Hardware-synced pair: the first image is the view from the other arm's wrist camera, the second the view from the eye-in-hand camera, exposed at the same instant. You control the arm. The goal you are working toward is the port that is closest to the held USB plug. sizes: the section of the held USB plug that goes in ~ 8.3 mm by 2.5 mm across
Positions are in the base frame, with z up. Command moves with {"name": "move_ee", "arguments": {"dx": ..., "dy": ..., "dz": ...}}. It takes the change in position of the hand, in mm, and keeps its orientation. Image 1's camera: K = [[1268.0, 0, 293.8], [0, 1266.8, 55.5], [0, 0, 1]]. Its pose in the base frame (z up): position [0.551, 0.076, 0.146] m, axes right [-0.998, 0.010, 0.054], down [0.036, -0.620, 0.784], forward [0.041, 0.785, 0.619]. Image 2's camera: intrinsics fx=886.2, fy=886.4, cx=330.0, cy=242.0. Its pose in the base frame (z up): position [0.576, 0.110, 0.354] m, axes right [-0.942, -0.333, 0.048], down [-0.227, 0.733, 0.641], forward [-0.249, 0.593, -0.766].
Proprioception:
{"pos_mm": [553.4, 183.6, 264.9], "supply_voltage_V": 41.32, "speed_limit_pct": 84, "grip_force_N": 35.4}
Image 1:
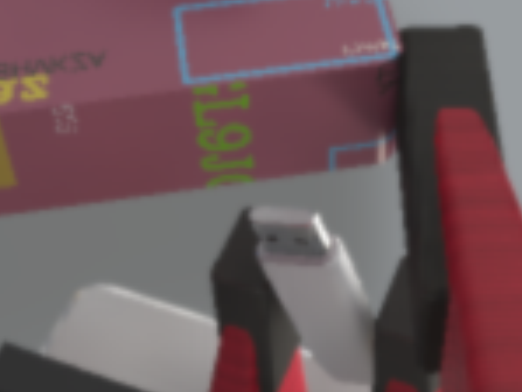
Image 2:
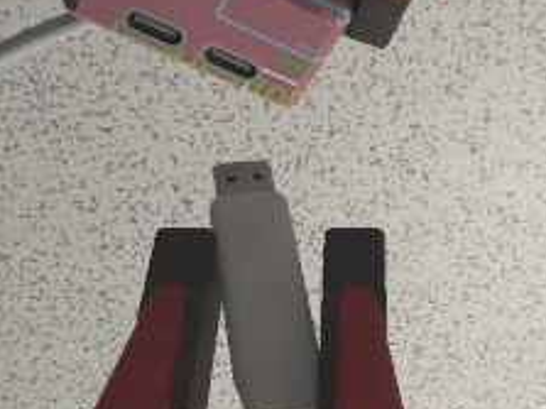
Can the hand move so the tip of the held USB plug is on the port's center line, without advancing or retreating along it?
{"name": "move_ee", "arguments": {"dx": 3.8, "dy": 0.9, "dz": -0.2}}

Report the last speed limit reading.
84%
